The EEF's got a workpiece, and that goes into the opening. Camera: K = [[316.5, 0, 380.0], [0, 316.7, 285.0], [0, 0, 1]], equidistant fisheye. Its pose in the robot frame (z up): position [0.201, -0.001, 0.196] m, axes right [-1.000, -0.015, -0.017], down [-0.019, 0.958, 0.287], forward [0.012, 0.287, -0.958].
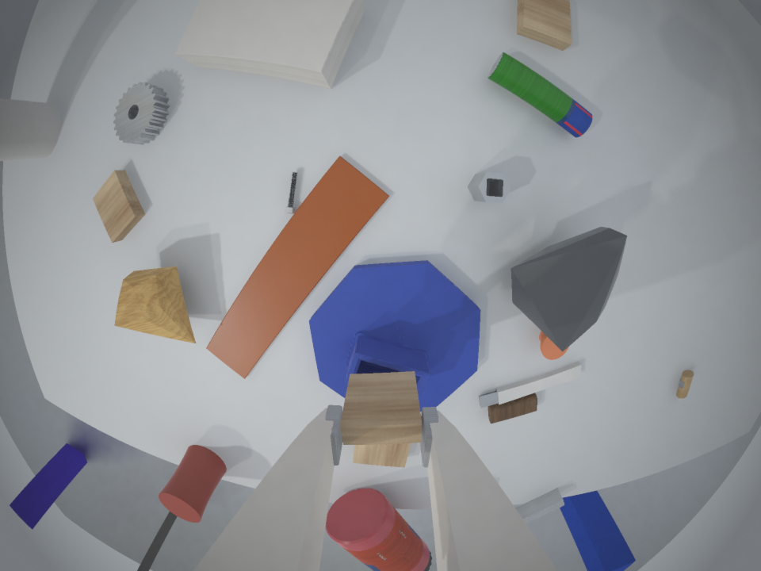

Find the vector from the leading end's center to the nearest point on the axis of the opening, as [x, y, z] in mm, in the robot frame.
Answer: [-2.9, 4.4, 0.0]

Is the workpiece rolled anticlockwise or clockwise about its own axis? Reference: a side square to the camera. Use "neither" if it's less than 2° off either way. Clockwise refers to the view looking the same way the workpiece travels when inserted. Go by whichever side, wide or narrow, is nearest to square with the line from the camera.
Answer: Anticlockwise

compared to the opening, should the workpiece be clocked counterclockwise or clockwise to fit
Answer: clockwise

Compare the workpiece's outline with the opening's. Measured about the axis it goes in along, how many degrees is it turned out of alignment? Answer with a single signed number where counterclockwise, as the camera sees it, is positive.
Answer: +22 degrees

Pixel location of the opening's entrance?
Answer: (387,379)

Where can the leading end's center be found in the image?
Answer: (382,382)

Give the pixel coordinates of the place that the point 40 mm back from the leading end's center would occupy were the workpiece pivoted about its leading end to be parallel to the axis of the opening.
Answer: (381,429)

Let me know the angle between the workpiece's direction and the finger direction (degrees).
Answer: 0°

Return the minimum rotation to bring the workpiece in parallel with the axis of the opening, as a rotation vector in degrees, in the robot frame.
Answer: [0, 0, 0]

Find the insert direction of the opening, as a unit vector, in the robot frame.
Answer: [0.00, 0.00, -1.00]

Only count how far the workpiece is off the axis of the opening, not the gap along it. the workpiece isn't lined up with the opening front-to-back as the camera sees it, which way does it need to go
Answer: back, away from the camera

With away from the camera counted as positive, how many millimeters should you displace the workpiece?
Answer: 4.5 mm

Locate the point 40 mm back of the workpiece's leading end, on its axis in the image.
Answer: (381,429)

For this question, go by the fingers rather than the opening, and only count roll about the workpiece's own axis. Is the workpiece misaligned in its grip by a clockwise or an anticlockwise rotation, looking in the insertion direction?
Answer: Anticlockwise

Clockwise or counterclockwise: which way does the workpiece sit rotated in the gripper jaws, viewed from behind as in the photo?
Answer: Counterclockwise

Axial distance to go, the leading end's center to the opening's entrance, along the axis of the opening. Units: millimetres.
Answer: 9.3 mm

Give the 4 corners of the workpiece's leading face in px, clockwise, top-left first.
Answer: (349,374), (414,371), (415,389), (352,391)

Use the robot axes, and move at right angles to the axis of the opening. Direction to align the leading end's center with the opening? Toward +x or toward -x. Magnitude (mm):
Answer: -x, 2.9 mm

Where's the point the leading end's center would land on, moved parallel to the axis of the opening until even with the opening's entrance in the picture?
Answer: (383,373)

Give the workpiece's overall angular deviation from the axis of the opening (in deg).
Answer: 0°
